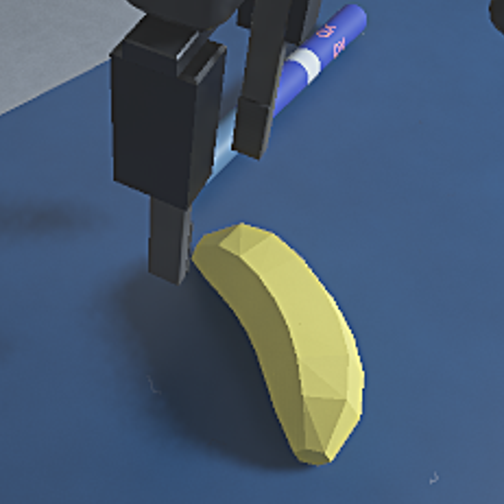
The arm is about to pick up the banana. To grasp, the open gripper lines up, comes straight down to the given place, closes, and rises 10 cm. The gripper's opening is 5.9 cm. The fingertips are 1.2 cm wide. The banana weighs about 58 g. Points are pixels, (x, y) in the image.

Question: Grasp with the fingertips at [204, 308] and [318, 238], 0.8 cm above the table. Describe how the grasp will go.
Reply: It's held firmly, and lifts cleanly.
